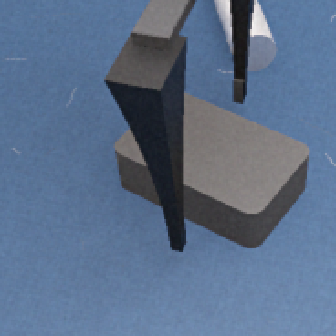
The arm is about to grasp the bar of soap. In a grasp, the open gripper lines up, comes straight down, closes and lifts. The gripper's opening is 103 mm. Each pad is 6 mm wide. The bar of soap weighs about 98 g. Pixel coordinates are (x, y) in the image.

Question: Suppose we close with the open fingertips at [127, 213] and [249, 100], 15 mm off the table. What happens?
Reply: It's held firmly, and lifts cleanly.
